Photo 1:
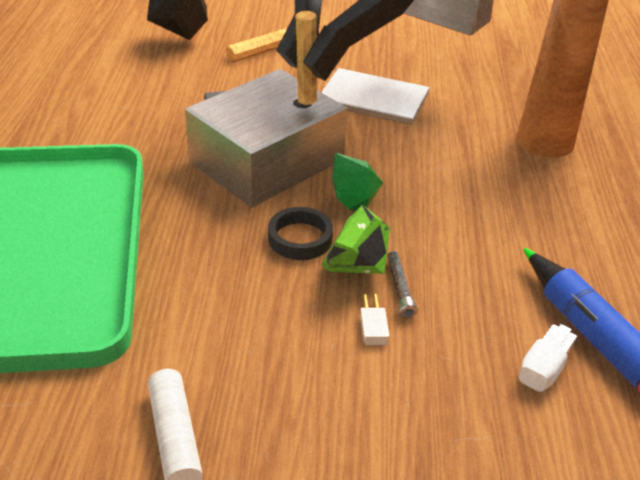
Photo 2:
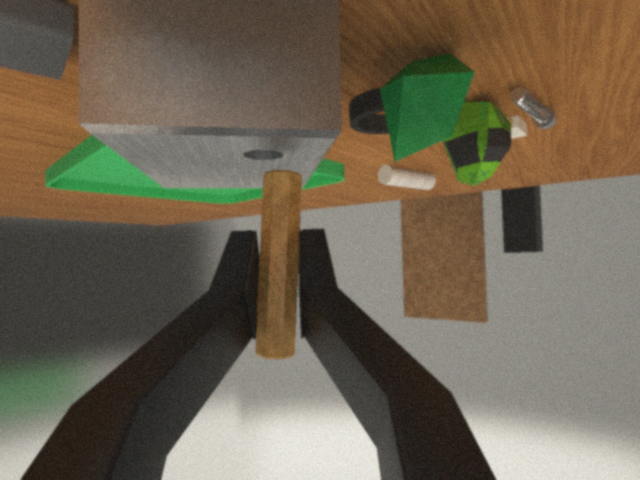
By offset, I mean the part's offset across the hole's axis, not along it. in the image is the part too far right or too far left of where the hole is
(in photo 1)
too far right

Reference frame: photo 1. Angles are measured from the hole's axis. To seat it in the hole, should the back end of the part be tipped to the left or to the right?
right

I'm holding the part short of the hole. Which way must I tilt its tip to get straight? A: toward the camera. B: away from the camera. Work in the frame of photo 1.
B

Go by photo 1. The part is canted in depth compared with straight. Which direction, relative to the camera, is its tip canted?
Toward the camera

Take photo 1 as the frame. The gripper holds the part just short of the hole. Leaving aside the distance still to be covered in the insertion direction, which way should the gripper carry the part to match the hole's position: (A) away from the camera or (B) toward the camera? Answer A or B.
A
